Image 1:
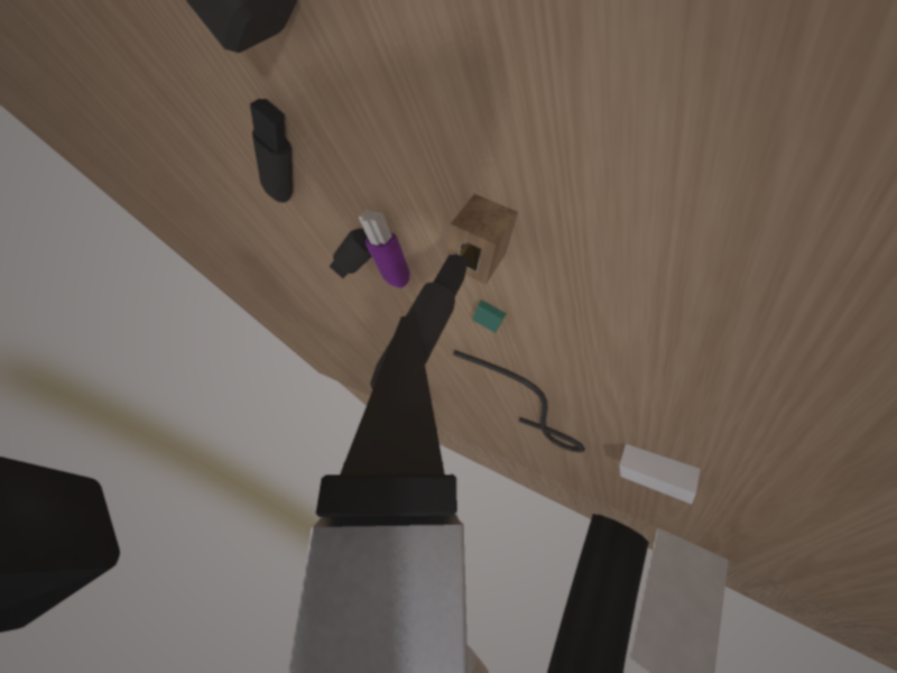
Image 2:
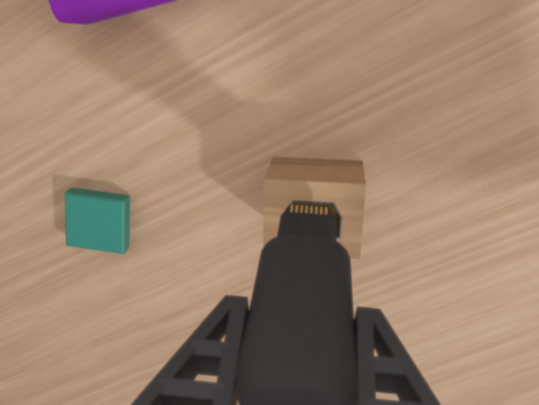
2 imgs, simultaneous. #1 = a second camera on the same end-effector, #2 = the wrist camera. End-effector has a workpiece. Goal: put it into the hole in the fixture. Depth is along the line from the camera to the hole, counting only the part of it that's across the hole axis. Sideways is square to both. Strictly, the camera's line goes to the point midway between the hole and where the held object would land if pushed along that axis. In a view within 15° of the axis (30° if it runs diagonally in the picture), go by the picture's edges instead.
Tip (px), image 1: (457,265)
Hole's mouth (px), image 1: (469,256)
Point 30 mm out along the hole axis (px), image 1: (431,309)
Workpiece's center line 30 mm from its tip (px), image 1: (425,323)
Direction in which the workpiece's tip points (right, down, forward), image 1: [0.40, -0.79, 0.46]
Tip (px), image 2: (308,220)
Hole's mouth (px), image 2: (312,219)
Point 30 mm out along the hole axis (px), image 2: (305,276)
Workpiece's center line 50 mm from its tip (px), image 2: (296,371)
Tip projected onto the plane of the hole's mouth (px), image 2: (309,211)
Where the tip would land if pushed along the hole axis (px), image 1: (464,255)
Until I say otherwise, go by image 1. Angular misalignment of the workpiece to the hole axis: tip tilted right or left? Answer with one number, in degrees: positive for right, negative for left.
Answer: -5
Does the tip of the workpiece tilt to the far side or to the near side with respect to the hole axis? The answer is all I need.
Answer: Far side
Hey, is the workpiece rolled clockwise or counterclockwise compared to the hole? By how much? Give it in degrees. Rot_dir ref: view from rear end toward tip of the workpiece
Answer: Clockwise, 2°
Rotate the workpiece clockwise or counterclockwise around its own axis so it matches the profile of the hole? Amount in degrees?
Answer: Counterclockwise, 2°
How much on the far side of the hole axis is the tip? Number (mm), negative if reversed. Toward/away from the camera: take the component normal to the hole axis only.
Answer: 1
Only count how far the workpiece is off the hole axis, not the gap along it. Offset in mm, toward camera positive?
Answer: -1 mm
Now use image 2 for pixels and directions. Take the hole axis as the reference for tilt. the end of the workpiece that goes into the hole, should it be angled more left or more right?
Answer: right
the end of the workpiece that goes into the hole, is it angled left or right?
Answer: left
